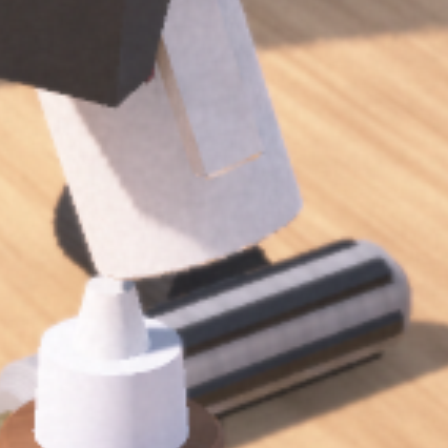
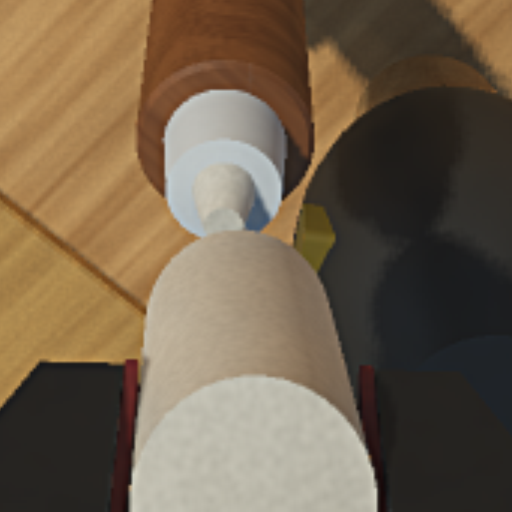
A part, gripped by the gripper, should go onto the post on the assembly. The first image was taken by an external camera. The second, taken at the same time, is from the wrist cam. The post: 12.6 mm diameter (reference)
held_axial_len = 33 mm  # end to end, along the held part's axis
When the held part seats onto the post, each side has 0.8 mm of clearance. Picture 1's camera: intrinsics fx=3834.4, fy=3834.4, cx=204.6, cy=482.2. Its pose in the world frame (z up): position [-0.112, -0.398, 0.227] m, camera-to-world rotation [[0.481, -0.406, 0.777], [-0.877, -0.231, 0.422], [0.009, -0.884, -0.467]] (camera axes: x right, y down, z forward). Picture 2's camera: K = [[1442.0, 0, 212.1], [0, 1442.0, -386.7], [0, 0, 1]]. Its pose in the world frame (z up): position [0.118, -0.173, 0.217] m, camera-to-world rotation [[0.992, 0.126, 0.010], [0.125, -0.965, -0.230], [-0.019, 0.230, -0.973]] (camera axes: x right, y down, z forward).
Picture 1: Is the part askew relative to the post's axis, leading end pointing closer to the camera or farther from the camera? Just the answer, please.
closer

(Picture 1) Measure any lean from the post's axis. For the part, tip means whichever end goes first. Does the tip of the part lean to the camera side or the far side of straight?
It leans to the camera side, by 10°.

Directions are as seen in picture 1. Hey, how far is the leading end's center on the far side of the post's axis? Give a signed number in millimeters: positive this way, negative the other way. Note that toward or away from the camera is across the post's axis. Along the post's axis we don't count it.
-1

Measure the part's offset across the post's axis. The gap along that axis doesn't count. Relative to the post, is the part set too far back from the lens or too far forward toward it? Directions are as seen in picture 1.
Too far forward toward the lens, 1 mm.
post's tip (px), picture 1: (110, 284)
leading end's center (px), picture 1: (200, 238)
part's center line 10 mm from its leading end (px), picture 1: (161, 119)
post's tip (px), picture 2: (223, 225)
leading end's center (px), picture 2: (238, 325)
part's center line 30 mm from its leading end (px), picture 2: (251, 482)
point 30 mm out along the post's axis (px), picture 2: (218, 488)
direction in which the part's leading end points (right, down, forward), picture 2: [-0.01, 0.12, 0.99]
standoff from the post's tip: 5 mm
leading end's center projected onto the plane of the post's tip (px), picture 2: (238, 290)
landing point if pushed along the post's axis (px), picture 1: (199, 291)

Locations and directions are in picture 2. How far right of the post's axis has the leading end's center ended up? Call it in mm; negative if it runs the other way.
1

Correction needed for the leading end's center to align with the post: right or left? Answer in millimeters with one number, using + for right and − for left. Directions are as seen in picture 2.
-1
